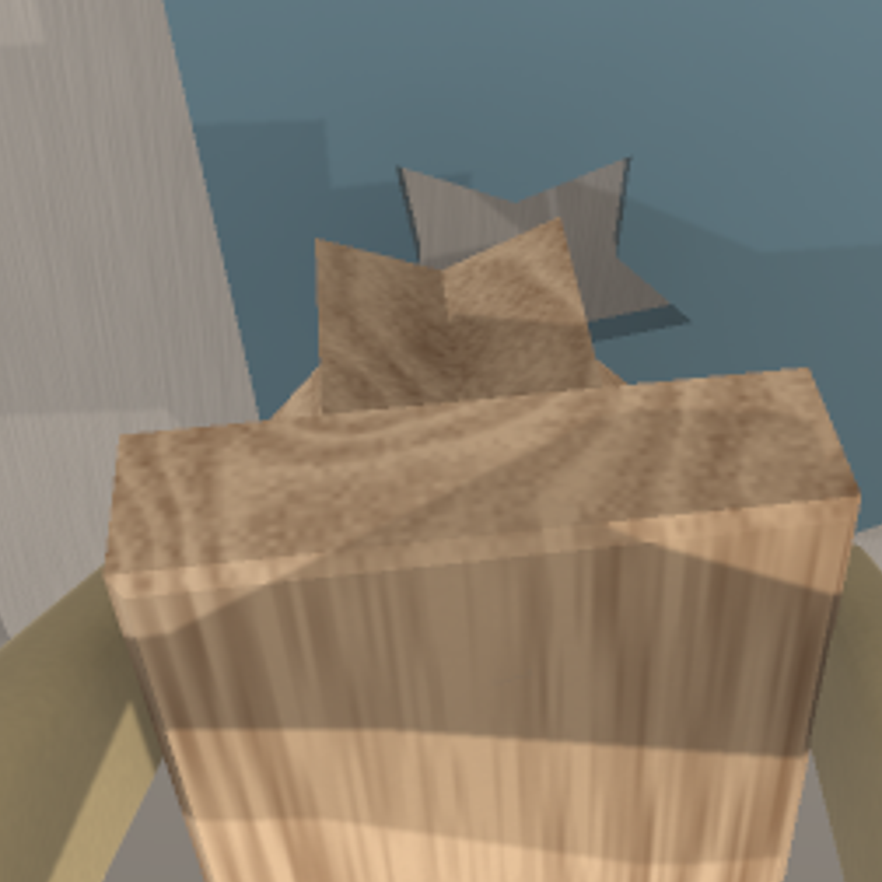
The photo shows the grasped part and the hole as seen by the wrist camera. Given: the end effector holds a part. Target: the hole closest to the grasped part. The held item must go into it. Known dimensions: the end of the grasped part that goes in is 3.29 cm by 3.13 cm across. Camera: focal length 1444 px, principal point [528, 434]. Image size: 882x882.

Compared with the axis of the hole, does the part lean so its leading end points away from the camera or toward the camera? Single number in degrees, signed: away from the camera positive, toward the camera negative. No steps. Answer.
+2
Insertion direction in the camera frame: [-0.03, -0.71, 0.70]
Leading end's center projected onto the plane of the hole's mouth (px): [449, 287]
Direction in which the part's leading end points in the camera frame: [-0.13, -0.68, 0.72]
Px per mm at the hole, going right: 10.6

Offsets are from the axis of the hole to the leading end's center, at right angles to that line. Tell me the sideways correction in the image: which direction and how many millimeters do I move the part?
Right, 6.6 mm
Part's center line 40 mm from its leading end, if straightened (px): [440, 742]
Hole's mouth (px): [519, 286]
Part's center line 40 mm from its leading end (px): [497, 725]
